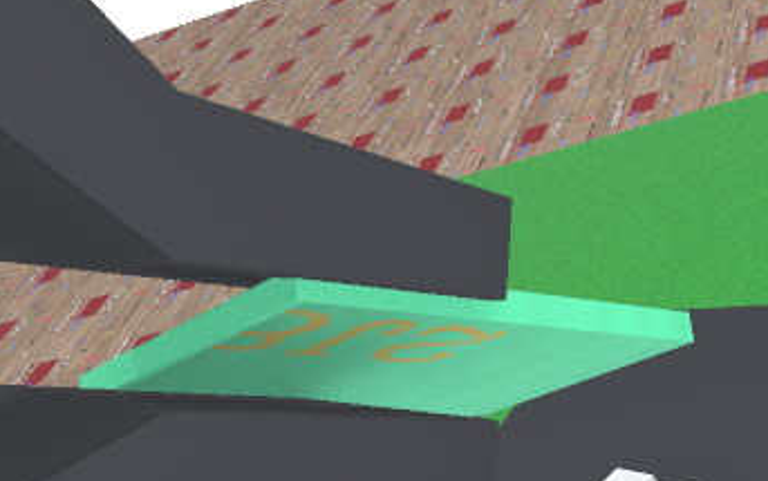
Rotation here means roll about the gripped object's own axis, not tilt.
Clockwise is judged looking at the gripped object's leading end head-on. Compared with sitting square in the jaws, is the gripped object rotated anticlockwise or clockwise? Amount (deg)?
18° clockwise
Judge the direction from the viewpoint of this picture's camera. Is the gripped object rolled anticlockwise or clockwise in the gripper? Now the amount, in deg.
18° anticlockwise
